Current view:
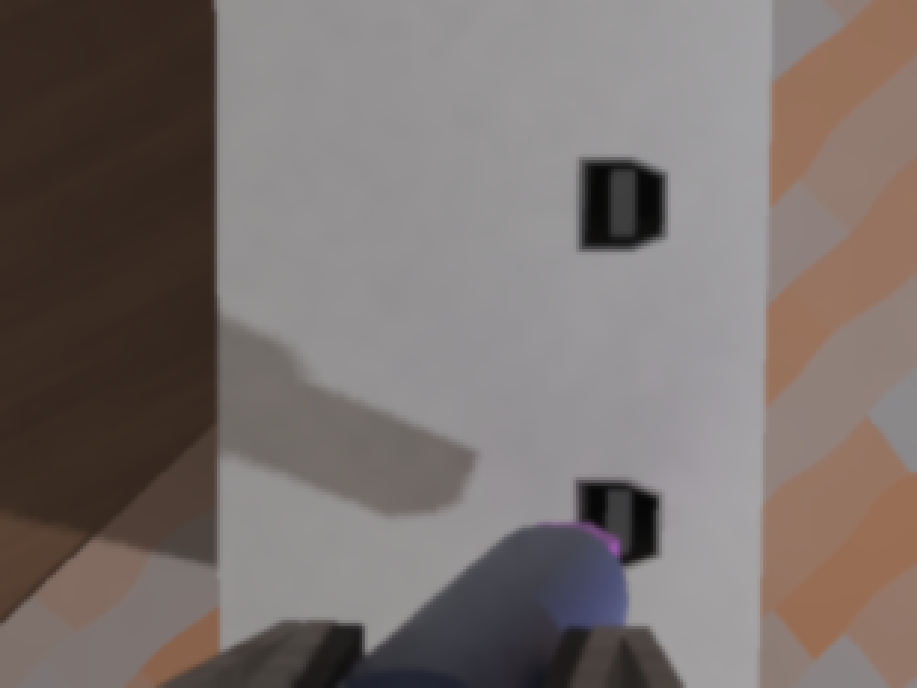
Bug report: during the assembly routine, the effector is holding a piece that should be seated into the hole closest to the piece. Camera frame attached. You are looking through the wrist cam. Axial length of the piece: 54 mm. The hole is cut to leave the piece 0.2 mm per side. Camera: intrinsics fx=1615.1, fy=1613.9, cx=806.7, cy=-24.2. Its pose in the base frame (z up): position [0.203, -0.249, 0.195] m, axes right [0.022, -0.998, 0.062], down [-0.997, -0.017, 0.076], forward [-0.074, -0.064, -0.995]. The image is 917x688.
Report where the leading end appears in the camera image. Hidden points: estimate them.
(578, 567)
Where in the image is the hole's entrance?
(618, 525)
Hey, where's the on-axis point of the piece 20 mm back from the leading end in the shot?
(531, 623)
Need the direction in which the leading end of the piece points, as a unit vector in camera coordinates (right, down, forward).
[0.05, 0.14, 0.99]
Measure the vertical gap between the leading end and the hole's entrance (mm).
10.1
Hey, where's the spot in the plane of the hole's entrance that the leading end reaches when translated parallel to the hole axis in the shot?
(586, 522)
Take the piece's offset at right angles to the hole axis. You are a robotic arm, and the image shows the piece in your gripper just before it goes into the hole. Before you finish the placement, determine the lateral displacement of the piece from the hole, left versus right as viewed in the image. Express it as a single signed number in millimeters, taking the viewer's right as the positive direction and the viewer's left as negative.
-3.1 mm
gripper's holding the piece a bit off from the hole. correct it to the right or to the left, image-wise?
to the right
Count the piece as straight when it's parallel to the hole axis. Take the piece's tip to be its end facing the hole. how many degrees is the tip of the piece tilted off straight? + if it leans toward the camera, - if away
-12°
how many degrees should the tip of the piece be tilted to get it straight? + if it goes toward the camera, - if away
+12°
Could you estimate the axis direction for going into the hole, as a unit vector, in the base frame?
[0.00, 0.00, -1.00]
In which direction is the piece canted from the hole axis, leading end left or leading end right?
Right
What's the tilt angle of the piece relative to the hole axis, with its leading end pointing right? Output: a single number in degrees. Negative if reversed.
8
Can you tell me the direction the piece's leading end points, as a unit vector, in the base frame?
[-0.22, -0.11, -0.97]
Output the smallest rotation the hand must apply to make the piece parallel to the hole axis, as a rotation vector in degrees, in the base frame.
[6, -12, 0]
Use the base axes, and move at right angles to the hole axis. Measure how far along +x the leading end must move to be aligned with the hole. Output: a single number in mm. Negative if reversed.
-0.3
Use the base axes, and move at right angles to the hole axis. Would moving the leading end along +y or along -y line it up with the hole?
-y
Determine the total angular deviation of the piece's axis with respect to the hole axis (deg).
14
